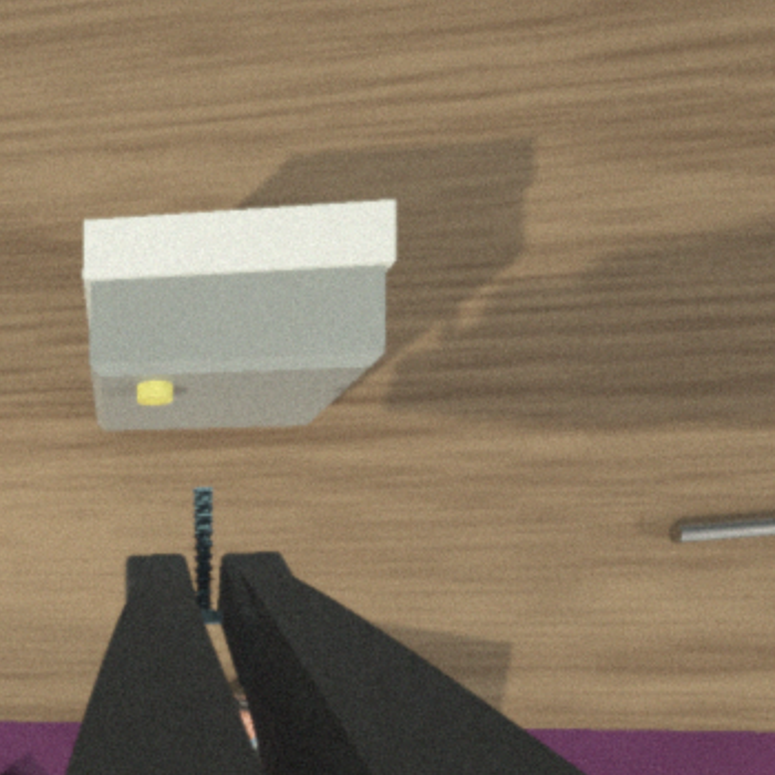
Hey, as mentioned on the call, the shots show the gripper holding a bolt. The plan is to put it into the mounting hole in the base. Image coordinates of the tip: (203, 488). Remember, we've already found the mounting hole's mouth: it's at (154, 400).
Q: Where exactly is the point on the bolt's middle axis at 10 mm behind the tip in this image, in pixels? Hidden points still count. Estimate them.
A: (203, 558)

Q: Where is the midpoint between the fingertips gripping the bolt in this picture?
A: (201, 585)

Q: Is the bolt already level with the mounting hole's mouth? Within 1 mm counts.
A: No

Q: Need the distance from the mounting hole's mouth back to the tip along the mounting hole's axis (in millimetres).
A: 19.8

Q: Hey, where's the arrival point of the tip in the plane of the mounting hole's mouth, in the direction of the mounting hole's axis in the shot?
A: (203, 350)

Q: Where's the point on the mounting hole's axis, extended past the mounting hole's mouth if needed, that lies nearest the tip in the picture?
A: (154, 510)

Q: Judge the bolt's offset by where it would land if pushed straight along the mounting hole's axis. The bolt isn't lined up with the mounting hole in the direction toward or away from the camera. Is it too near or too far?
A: Too near

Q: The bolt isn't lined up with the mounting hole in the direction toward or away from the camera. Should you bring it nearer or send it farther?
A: Farther
